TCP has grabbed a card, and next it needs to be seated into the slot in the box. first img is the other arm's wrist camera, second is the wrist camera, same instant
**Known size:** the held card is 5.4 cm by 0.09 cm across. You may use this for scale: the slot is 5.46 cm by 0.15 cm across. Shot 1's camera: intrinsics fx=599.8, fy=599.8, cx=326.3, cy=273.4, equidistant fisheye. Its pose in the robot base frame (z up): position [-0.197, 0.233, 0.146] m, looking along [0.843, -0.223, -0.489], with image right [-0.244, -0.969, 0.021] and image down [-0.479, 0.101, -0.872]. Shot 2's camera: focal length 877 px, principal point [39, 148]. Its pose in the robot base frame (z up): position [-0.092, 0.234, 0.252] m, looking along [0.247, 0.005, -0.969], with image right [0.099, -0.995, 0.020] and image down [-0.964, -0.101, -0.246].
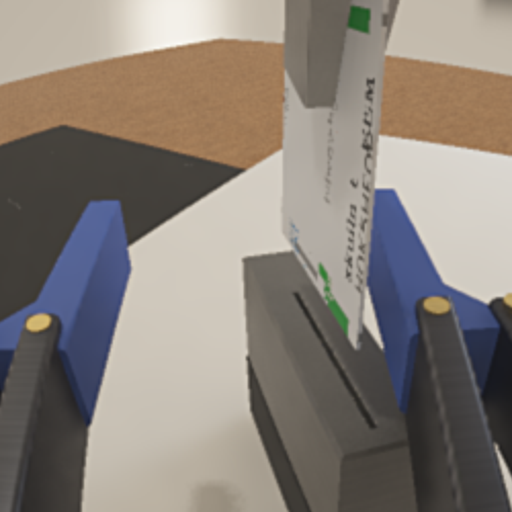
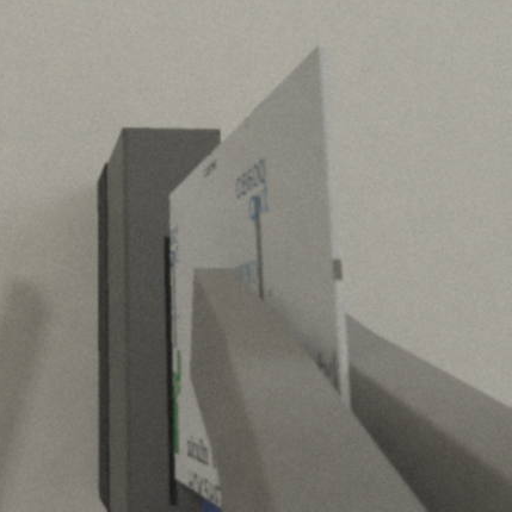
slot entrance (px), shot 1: [329, 350]
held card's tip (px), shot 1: [314, 281]
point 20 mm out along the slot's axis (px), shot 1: [331, 274]
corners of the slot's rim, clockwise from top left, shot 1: [293, 294], [299, 293], [376, 423], [369, 425]
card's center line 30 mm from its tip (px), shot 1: [319, 155]
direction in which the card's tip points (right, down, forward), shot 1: [-0.04, 0.87, 0.49]
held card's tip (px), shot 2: [174, 331]
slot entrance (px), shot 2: [170, 366]
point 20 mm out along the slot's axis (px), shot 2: [188, 366]
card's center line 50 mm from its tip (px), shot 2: [243, 317]
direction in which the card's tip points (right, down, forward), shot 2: [-0.04, 0.24, 0.97]
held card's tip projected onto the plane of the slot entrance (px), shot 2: [162, 334]
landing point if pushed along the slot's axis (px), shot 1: [313, 335]
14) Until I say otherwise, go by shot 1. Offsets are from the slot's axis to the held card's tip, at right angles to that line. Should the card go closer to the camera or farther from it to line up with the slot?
Closer
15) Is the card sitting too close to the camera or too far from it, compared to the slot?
Too far
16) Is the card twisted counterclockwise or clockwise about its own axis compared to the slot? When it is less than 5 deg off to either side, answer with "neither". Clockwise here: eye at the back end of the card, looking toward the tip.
neither
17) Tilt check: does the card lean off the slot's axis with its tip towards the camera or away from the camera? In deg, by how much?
0 deg
